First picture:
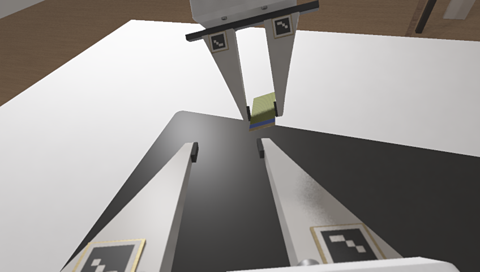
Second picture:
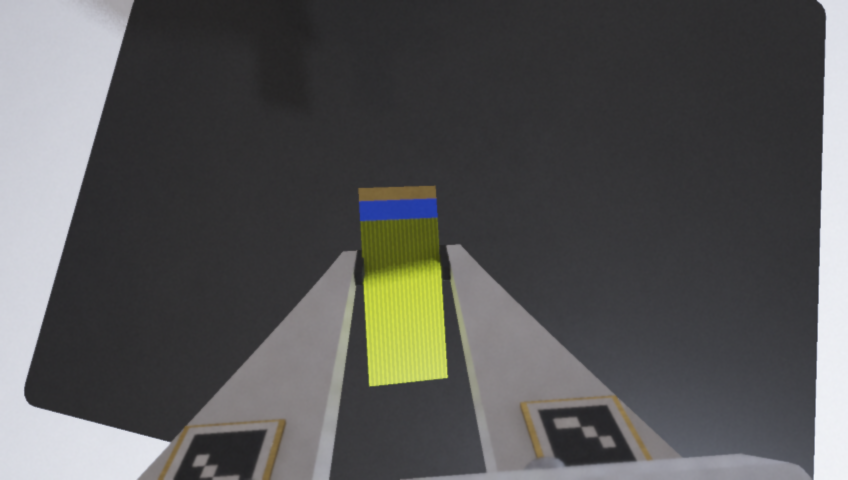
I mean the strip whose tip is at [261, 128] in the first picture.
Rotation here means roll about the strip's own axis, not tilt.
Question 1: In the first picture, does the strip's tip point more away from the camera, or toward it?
toward
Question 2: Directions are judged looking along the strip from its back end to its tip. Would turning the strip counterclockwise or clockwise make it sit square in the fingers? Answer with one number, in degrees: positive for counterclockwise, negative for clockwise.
8.2
